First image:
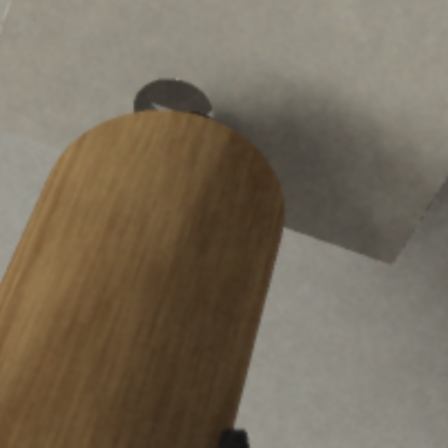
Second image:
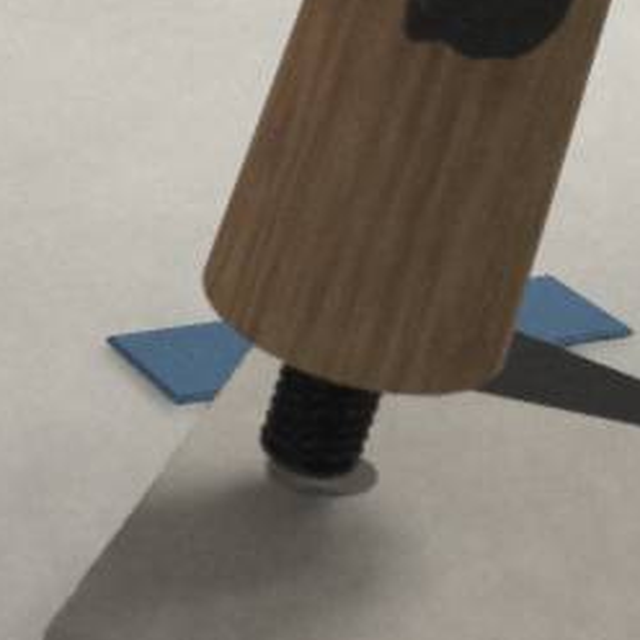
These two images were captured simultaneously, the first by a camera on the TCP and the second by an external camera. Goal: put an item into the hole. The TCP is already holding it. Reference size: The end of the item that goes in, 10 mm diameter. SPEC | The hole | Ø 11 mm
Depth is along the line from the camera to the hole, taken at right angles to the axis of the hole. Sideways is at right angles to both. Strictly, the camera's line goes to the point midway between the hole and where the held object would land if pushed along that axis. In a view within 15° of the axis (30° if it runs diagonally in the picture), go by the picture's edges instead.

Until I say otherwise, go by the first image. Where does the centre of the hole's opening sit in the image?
[173, 110]
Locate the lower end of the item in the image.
[190, 140]
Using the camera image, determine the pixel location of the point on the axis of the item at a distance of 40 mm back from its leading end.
[106, 383]
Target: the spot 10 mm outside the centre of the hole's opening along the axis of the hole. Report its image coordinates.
[151, 162]
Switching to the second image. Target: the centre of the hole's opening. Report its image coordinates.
[321, 470]
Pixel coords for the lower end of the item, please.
[307, 453]
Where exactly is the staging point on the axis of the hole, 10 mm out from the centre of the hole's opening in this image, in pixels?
[335, 377]
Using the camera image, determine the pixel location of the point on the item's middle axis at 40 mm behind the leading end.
[436, 65]
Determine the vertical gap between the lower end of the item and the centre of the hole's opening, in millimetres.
3 mm
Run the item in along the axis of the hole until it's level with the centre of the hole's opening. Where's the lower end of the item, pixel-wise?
[303, 484]
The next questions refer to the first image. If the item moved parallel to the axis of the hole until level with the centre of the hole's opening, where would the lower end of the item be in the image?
[196, 124]
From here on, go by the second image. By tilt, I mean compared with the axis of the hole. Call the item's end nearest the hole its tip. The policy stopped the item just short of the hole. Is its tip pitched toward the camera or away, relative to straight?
Its tip is pitched away from the camera.
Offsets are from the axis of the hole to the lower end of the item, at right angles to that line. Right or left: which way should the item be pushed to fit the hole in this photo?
It should be pushed to the right.
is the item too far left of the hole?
yes
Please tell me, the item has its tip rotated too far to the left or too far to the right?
Too far to the left.
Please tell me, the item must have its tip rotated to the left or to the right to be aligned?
To the right.
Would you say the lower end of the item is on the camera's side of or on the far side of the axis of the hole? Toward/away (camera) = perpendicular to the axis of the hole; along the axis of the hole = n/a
Camera's side
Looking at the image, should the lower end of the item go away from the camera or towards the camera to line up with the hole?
Away
